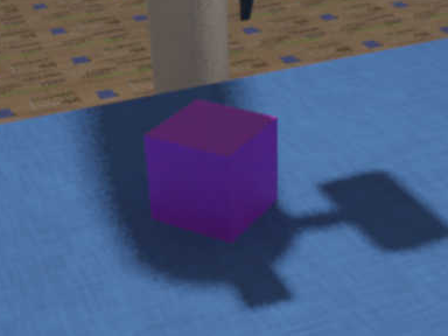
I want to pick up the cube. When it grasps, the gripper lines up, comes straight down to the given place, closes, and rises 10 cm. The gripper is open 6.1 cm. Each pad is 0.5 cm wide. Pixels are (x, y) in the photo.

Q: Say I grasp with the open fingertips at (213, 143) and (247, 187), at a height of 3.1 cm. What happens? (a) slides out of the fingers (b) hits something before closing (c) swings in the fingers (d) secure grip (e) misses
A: b
